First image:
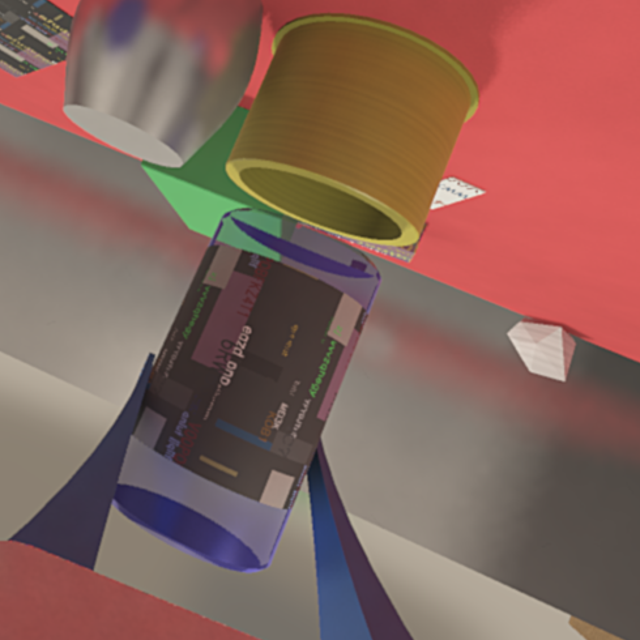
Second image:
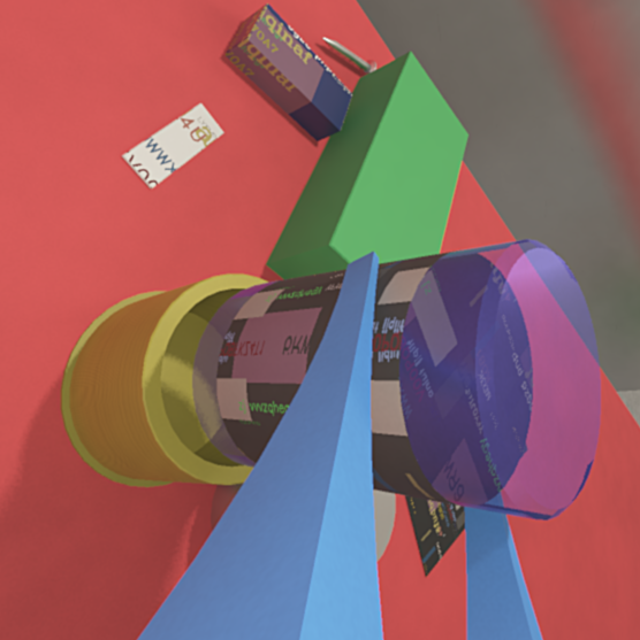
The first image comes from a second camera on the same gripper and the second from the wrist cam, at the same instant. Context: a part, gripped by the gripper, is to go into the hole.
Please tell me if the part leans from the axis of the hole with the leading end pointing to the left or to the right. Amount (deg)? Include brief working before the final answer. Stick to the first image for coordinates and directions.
Leading end at (301,244)
50 mm back along its center line: (235,398)
If it were straight, that would be at (237,398)
The difference has a component of 2.0 px to the left
At about 3.46 px/mm, that's 2.0 / 3.46 = 0.6 mm
Its tail end leans asin(0.6 / 50) = 1° that way, so its leading end points to the right
Answer: 1° right
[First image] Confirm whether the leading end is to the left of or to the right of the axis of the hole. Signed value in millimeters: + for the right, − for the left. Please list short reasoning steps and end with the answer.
Leading end at (301,244), hole at (317,205)
Gap along the axis ≈ 13.3 mm
Pushed straight in, it lands at (317,205)
Its miss has a component of 0.2 px to the left
Scale that way ≈ 3.28 px/mm
Offset = 0.2 / 3.28 = 0.1 mm
Answer: -0.1
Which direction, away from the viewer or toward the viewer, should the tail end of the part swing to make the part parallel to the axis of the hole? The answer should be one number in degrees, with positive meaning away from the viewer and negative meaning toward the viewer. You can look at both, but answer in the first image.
5
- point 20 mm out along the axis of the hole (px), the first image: (293,265)
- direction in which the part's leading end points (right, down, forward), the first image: [0.41, -0.89, 0.19]
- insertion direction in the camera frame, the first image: [0.39, -0.91, 0.11]
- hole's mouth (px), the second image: (244,373)
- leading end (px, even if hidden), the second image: (272,371)
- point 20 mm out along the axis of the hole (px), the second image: (288,367)
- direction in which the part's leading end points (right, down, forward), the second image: [-0.78, 0.15, 0.60]
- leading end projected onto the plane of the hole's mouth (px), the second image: (244,374)
